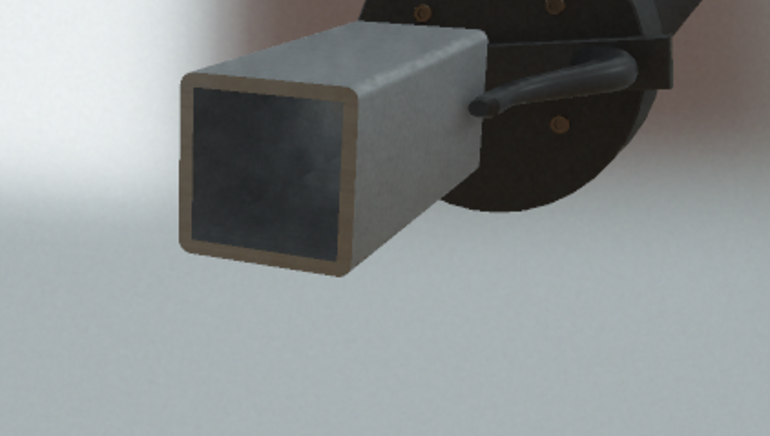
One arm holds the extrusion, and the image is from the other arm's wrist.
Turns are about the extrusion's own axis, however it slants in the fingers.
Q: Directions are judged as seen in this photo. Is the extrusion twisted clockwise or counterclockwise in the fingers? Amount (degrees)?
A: Clockwise, 7 deg

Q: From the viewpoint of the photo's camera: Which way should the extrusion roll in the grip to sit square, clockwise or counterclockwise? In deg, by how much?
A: Counterclockwise, 7 deg

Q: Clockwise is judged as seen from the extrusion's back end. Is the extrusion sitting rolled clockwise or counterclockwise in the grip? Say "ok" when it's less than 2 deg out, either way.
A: Counterclockwise

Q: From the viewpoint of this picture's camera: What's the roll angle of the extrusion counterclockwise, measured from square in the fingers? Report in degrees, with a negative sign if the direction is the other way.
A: -7

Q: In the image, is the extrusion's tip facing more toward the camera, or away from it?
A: Toward
